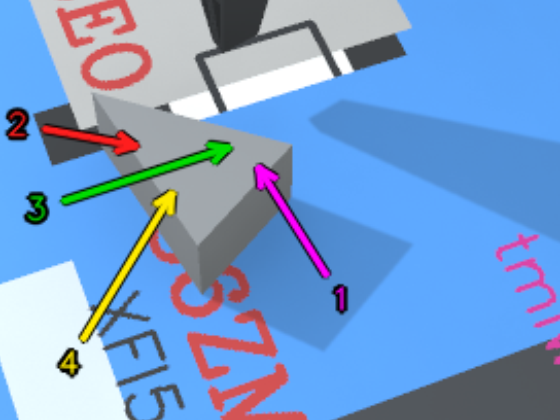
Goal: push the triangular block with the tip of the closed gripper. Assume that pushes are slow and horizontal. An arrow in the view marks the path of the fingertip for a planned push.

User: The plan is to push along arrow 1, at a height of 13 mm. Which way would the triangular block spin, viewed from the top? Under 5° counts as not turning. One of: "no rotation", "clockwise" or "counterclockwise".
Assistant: counterclockwise
